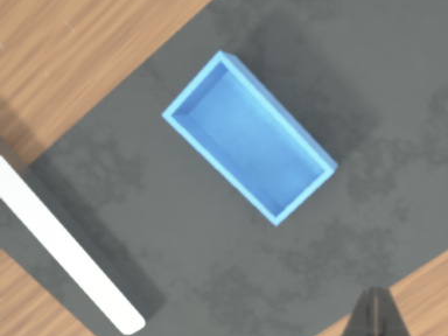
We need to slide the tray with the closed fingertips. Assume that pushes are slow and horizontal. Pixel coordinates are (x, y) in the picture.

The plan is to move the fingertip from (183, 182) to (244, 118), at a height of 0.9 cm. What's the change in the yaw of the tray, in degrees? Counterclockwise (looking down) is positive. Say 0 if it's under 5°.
-31
